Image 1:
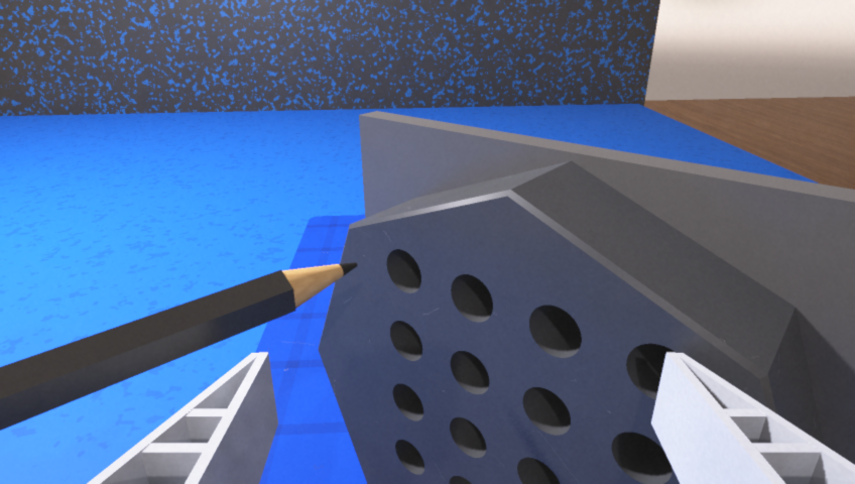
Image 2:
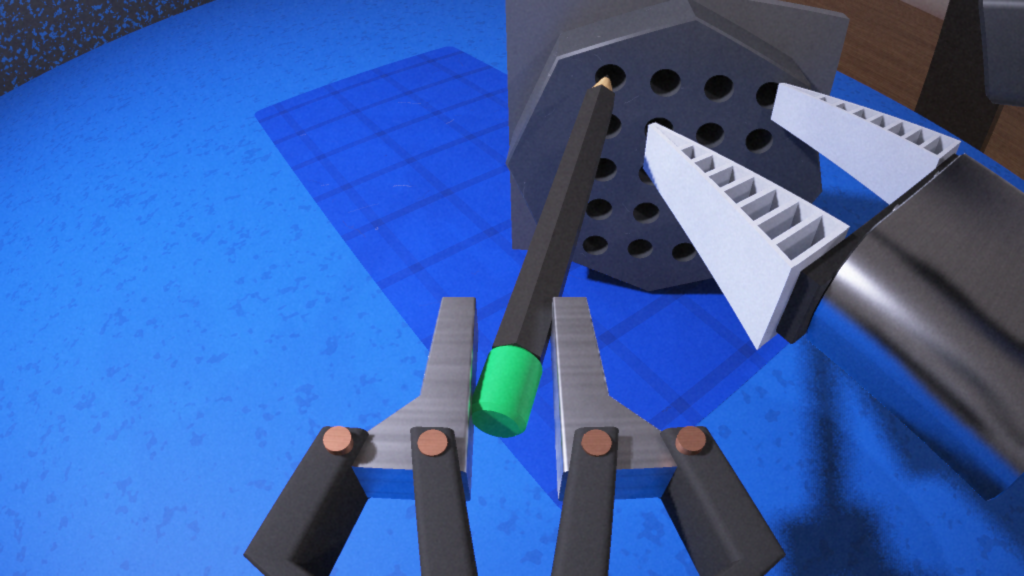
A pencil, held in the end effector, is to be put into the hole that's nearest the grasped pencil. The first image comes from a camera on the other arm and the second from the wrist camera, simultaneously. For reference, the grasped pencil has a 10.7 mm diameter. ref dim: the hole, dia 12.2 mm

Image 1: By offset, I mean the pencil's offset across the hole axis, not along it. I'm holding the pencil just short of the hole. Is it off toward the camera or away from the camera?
It's off toward the camera.
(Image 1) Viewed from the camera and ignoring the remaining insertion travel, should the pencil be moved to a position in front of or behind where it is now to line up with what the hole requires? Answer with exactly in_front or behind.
behind
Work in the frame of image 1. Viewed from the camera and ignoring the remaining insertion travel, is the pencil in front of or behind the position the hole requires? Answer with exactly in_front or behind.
in_front
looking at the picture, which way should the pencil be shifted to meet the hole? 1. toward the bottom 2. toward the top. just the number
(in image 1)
1
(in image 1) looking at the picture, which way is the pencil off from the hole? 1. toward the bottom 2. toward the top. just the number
2
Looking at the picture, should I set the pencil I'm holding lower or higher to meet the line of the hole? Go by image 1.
lower
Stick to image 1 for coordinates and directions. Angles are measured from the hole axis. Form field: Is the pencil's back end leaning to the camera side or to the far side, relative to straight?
The back end leans 6° to the far side.
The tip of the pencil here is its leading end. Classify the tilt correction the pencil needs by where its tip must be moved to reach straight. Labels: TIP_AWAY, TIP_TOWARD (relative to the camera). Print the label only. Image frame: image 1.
TIP_AWAY
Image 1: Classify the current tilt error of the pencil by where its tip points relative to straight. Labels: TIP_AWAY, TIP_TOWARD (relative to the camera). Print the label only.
TIP_TOWARD
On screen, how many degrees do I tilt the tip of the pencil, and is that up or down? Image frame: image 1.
5°, up
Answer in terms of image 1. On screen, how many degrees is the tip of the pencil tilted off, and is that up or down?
5°, down
